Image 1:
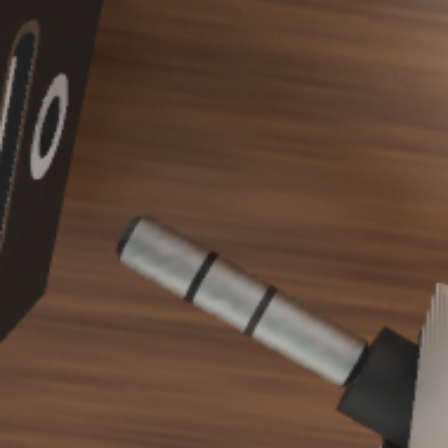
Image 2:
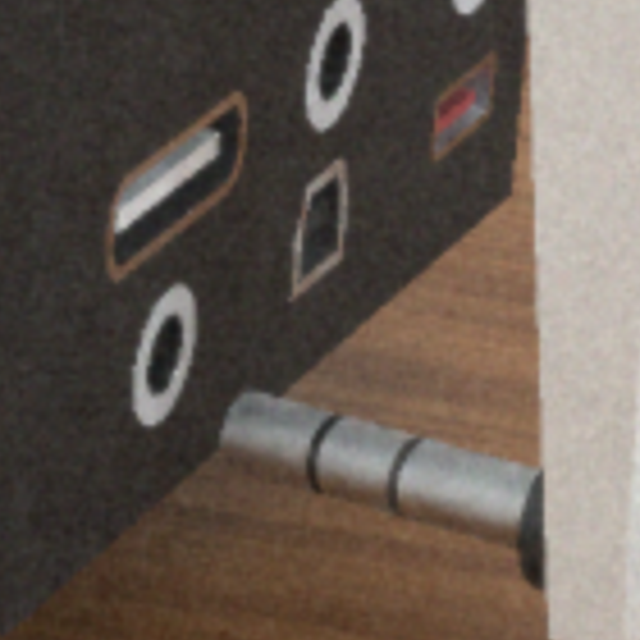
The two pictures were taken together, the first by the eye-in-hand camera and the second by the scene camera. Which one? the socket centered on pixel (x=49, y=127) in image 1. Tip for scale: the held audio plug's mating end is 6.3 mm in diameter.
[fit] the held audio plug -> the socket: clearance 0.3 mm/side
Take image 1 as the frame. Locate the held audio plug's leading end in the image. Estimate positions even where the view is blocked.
[126, 234]
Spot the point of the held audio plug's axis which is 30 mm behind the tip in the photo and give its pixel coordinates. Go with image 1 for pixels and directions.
[360, 368]
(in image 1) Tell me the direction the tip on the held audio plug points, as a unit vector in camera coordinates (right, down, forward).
[-0.86, -0.49, -0.14]
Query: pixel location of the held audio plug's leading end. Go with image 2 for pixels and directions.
[235, 427]
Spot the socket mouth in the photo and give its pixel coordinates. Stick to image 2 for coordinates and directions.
[164, 355]
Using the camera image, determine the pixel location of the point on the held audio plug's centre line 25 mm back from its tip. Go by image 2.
[503, 503]
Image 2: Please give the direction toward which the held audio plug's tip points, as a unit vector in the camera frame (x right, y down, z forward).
[-0.74, -0.20, 0.64]
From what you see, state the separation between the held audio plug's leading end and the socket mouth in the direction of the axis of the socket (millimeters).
10.3 mm
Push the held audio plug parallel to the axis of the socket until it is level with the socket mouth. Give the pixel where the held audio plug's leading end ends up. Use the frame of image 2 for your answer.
[116, 396]
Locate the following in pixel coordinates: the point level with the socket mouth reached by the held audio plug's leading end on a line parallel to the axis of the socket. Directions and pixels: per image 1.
[34, 205]
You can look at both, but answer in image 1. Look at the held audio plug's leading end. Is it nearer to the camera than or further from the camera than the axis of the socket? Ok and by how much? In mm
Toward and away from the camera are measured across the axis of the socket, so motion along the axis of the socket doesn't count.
Further, 2.9 mm
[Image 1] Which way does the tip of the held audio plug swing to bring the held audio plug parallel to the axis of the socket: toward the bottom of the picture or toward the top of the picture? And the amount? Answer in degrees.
Down, 13.2°
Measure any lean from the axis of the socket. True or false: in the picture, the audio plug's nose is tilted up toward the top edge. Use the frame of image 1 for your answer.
True
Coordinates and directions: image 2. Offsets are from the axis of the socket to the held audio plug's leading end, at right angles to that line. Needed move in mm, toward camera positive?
-8.1 mm
